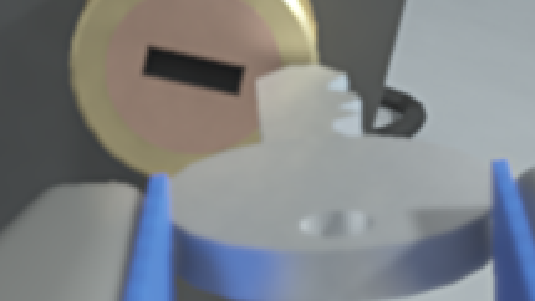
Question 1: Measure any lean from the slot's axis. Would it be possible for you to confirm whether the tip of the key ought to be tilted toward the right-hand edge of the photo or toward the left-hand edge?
It ought to be tilted toward the right-hand edge.
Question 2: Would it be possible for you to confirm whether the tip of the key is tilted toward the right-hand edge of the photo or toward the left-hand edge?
It is tilted toward the left-hand edge.
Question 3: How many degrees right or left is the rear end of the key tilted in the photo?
2.2° right.
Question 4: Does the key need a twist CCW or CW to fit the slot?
It needs a 15.8° twist CW.
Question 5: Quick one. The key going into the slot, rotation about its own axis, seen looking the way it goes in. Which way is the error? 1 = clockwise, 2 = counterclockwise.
2
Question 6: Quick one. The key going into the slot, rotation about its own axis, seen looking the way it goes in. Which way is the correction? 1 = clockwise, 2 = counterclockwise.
1
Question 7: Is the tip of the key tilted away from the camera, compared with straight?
Yes
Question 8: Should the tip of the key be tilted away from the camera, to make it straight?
No
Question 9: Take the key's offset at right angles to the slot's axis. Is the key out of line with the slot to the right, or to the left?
right
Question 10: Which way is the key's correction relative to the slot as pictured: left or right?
Left
